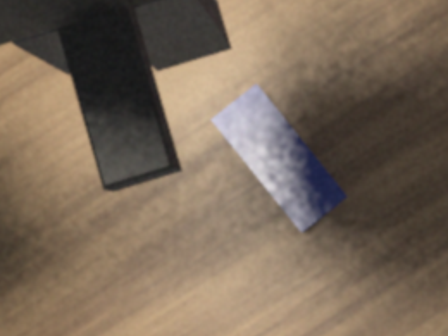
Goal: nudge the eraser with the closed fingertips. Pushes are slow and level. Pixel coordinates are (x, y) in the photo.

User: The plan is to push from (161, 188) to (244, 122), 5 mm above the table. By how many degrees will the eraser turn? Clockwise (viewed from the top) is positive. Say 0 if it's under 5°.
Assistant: 30
